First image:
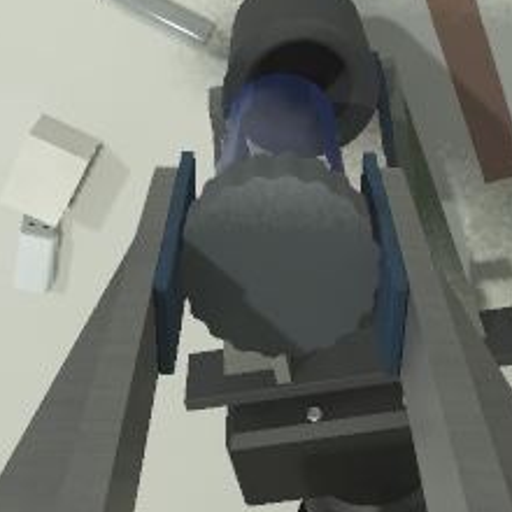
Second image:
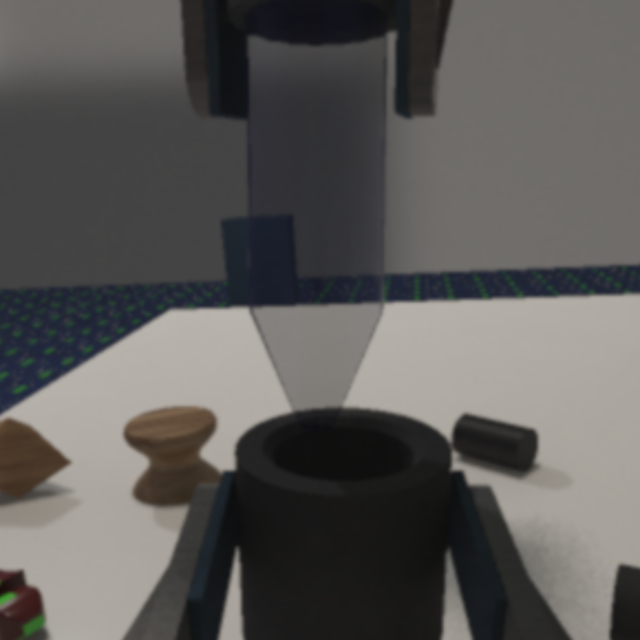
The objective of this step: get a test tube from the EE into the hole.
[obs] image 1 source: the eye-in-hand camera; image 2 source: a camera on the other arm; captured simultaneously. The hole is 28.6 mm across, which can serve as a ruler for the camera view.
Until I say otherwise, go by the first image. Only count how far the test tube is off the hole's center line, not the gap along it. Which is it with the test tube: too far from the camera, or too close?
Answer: Too close to the camera, 1.2 mm.

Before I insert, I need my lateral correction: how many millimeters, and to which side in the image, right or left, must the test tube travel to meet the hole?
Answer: 5.6 mm, right

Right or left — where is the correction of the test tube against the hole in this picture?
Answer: Right

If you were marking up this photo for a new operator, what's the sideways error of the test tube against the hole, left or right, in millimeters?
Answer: Left, 5.6 mm

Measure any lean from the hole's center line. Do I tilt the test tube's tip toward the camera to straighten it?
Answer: Yes.

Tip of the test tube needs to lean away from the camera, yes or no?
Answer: No
